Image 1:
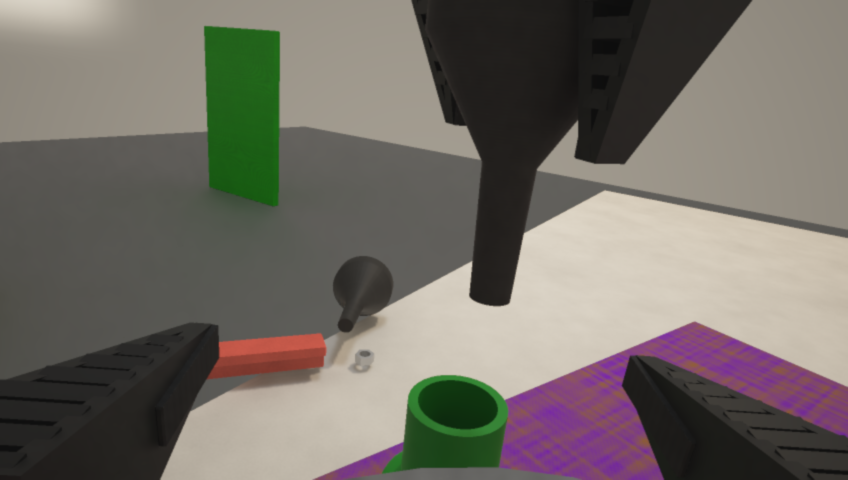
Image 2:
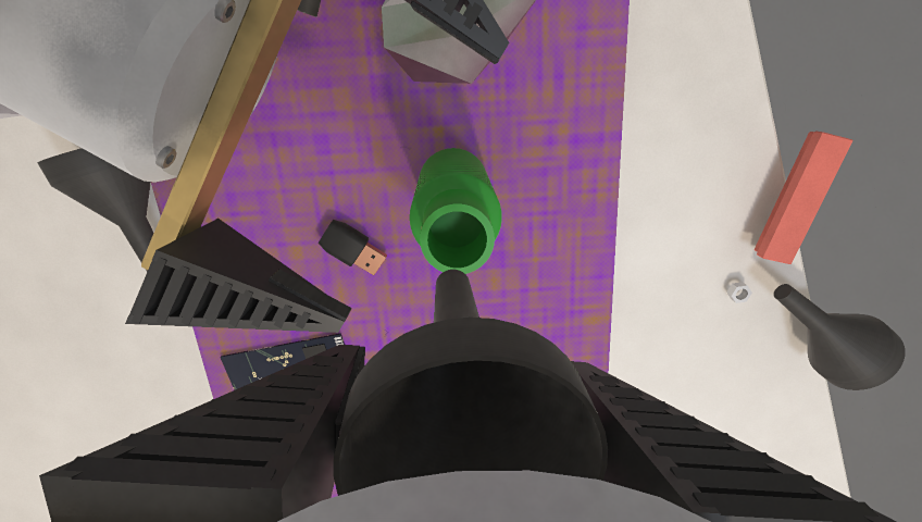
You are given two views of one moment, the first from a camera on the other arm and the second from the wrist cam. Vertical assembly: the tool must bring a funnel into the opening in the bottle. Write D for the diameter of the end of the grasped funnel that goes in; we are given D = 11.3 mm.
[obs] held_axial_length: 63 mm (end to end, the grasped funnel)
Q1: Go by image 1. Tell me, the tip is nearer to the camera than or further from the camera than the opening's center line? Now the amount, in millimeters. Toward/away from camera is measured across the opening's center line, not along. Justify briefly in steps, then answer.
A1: Image 1: tip at x=489, y=298, opening at x=457, y=403
Image 2: tip at x=452, y=284, opening at x=457, y=240
Let g be the gap along the axis, d the offset away from image 1's camera, and s the offset to the right in image 1
s ≈ 3.8 mm
In image 1 it looks 22.8 mm out along the axis: 0.82 g + 0.57 d - 0.01 s = 22.8
In image 2 it looks -2.0 mm across the axis (right is positive): 0.7 d - 0.72 s = -2.0
Solving: g = 27.1 mm, d = 1.1 mm
Final answer: Further, 1.1 mm
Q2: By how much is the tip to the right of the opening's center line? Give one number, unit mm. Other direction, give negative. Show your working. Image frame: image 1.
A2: Tip at x=489, y=298, opening at x=457, y=403
Gap along the axis ≈ 27.1 mm
Pushed straight in, it lands at x=474, y=403
Its miss has a component of 16.3 px to the right
Scale that way ≈ 4.3 px/mm
Offset = 16.3 / 4.3 = 3.8 mm
Final answer: 3.8
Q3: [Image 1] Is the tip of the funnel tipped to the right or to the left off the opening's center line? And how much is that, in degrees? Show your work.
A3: Tip at x=489, y=298
50 mm back along its center line: x=525, y=58
If it were straight, that would be at x=524, y=57
The difference has a component of 0.9 px to the right
At about 5.28 px/mm, that's 0.9 / 5.28 = 0.2 mm
Its rear end leans asin(0.2 / 50) = 0° that way
Final answer: 0°
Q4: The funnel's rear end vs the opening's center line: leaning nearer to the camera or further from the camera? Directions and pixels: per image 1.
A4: Further
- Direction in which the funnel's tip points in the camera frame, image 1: [-0.11, 0.96, 0.27]
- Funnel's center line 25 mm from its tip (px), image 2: x=458, y=334
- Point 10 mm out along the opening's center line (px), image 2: x=458, y=250
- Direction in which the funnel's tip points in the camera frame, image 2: [-0.06, -0.38, 0.92]
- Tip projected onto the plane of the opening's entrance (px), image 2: x=451, y=250
